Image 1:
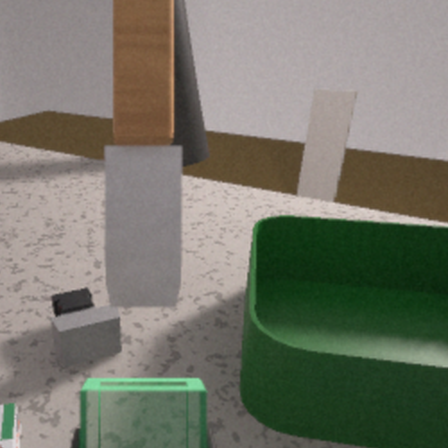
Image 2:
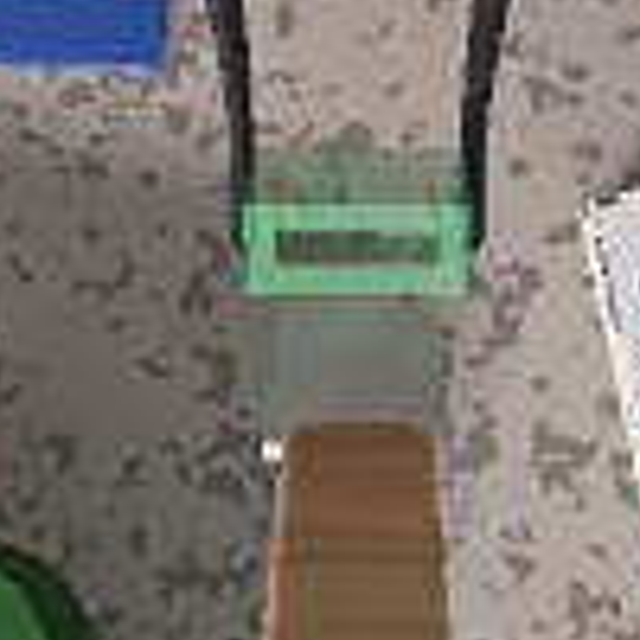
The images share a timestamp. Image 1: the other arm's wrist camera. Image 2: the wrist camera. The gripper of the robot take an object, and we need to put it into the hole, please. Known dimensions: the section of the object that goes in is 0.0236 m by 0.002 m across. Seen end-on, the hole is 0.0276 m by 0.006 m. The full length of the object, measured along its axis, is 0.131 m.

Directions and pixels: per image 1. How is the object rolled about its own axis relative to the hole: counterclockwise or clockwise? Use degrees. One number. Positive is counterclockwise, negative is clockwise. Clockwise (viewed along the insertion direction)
0.0
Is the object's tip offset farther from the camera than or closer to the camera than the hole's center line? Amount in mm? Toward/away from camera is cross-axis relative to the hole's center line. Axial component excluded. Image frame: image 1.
0.0 mm
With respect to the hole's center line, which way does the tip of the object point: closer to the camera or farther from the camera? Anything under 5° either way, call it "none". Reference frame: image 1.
none
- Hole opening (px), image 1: (143, 384)
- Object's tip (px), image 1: (143, 307)
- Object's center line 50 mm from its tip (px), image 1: (143, 146)
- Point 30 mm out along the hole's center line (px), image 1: (143, 288)
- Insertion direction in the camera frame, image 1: [0.00, 1.00, 0.03]
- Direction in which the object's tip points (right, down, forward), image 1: [0.00, 1.00, 0.03]
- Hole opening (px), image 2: (357, 248)
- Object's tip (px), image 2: (357, 302)
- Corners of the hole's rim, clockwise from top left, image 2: (274, 231), (440, 232), (440, 266), (275, 265)
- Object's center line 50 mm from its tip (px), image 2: (357, 452)
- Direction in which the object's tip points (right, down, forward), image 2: [0.02, -0.27, 0.96]
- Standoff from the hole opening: 24.2 mm
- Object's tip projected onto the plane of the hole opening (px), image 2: (357, 248)
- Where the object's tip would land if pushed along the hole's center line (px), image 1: (143, 384)
